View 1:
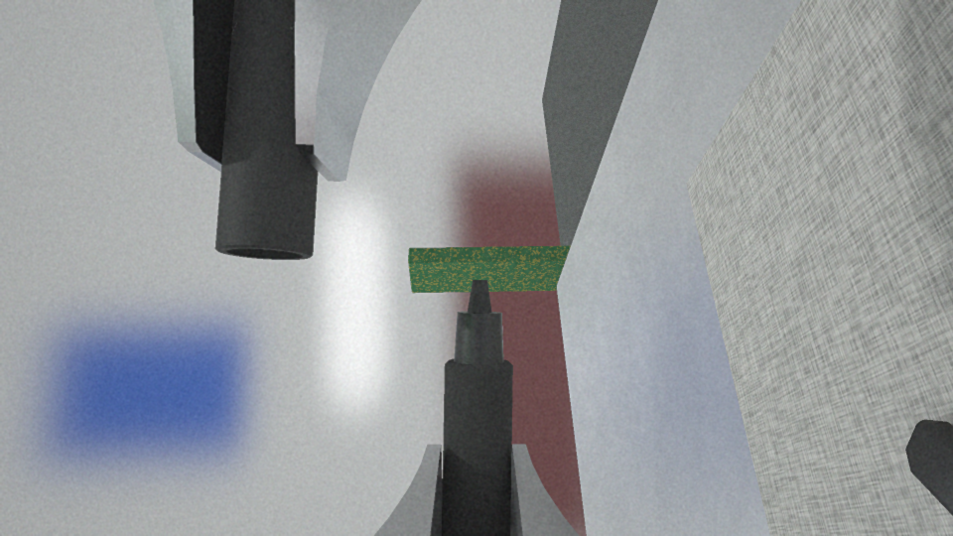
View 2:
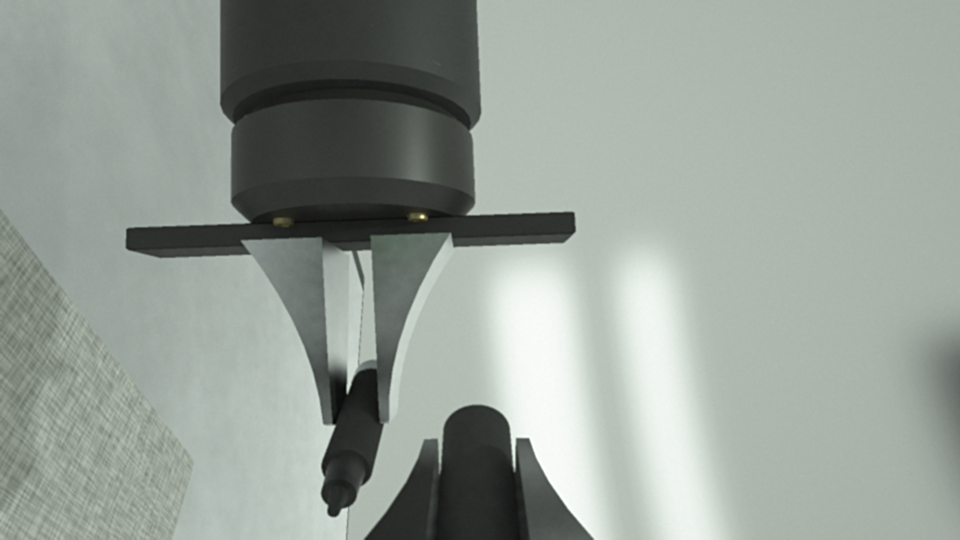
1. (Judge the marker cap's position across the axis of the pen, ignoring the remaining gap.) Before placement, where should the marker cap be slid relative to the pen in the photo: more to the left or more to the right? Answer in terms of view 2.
It should be slid more to the left.
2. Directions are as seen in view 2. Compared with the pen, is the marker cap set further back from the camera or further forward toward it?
Further forward
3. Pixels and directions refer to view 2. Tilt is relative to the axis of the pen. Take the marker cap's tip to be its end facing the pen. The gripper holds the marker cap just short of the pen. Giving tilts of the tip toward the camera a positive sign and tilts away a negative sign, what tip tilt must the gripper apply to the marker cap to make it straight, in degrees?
-5°
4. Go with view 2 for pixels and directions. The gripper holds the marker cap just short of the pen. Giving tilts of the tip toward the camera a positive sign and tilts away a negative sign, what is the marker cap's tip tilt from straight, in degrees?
+5°
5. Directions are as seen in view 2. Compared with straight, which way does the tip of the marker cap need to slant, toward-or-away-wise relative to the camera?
Away from the camera
